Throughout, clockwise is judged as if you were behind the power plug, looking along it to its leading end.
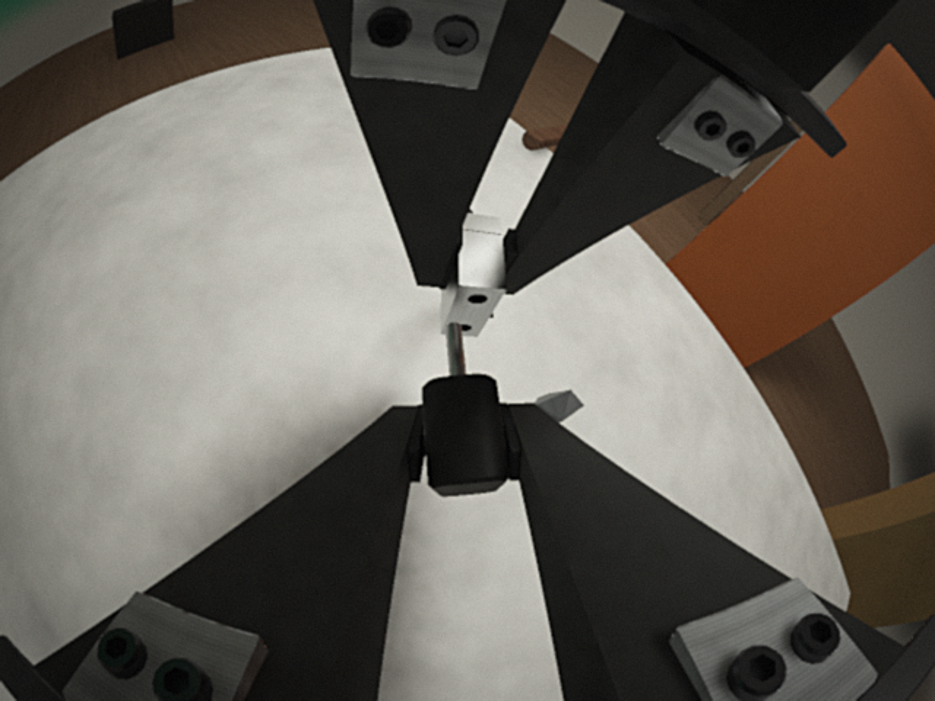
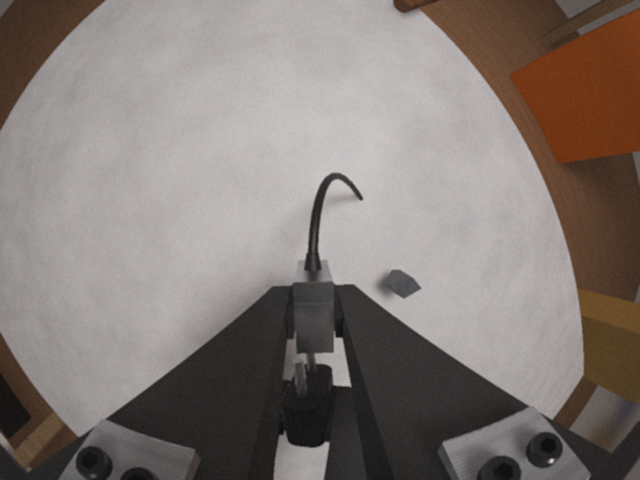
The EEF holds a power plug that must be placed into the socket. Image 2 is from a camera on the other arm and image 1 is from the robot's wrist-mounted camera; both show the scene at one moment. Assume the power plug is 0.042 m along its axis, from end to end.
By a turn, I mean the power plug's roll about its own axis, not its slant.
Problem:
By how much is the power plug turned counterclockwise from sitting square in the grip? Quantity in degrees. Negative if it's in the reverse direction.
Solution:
0
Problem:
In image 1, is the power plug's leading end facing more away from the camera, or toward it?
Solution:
away
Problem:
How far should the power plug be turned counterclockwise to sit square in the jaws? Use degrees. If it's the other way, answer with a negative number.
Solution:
0
